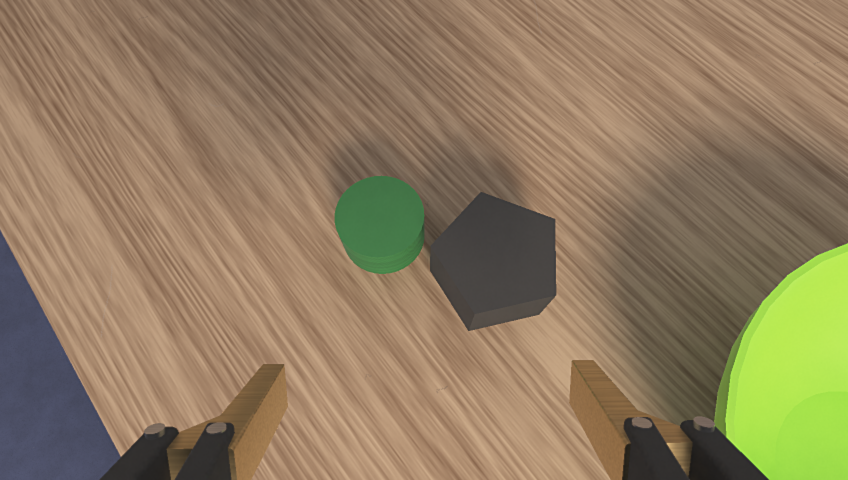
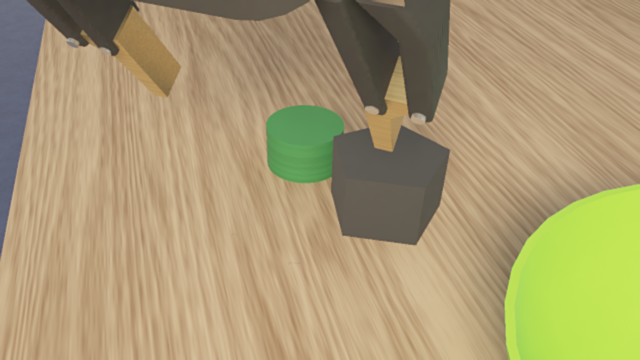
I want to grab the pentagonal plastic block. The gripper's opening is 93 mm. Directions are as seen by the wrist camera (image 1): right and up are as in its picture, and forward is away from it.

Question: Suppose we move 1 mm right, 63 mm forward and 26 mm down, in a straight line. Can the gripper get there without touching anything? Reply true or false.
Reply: true

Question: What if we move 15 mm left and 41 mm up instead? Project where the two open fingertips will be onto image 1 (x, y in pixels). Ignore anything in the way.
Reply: (240, 260) and (524, 256)

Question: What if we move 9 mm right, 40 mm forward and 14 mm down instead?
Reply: (335, 391) and (562, 388)
